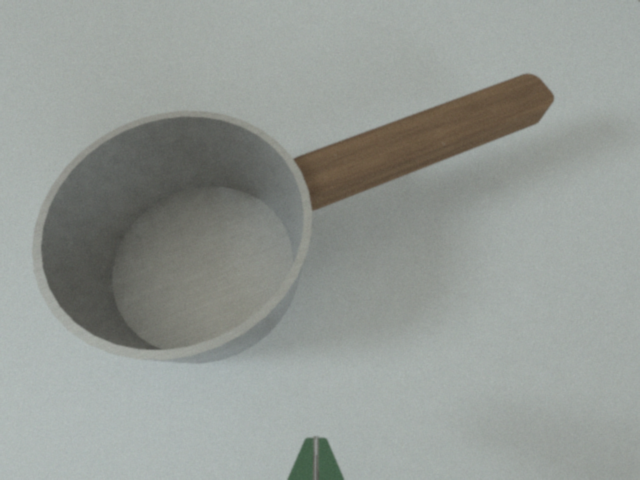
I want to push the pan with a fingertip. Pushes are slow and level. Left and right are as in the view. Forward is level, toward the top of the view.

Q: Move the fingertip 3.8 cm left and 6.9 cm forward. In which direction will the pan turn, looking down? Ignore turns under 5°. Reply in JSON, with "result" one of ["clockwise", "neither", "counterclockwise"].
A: {"result": "neither"}

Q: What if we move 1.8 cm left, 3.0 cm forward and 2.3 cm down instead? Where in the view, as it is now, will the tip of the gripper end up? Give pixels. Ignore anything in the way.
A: (273, 367)
